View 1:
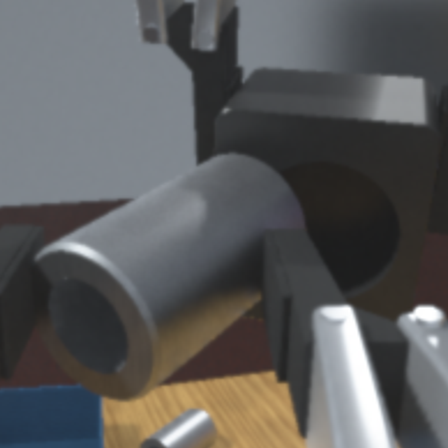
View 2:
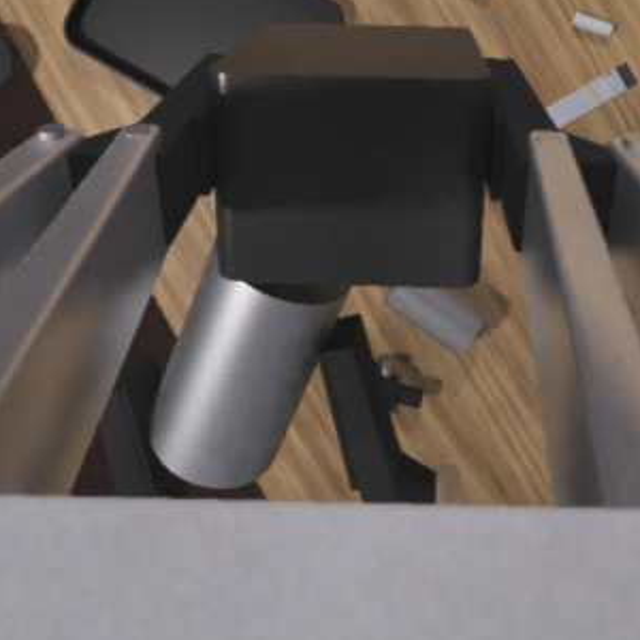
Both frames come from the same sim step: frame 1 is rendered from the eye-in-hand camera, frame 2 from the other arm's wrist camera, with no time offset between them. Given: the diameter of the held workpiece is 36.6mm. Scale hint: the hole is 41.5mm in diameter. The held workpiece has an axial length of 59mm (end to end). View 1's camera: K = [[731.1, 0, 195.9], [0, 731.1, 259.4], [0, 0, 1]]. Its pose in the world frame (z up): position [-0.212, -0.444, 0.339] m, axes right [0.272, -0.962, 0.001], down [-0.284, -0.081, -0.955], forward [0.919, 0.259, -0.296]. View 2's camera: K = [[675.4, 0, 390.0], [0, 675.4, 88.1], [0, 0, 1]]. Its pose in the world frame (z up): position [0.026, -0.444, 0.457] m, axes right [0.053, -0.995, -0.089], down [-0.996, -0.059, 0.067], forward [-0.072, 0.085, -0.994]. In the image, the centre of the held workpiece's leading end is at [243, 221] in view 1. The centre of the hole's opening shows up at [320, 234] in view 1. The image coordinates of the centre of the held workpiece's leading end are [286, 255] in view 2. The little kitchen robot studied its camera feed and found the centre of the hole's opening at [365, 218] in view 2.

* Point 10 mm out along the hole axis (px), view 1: [316, 251]
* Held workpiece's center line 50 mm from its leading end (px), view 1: [117, 306]
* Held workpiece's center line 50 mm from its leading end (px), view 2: [225, 405]
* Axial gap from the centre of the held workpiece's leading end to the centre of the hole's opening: 8 mm
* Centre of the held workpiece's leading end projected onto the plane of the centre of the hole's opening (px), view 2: [285, 225]
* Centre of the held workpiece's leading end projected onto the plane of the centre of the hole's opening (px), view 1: [249, 208]
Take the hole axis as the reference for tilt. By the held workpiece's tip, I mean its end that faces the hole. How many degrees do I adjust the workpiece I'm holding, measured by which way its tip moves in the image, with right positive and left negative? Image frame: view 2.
-21°
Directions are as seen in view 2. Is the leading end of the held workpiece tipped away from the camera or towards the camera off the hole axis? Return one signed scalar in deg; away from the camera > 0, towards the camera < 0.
-4
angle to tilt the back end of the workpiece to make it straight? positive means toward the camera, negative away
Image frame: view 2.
+4°
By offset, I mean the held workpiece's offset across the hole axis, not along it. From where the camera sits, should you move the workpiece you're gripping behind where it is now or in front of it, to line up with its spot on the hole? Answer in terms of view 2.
Behind
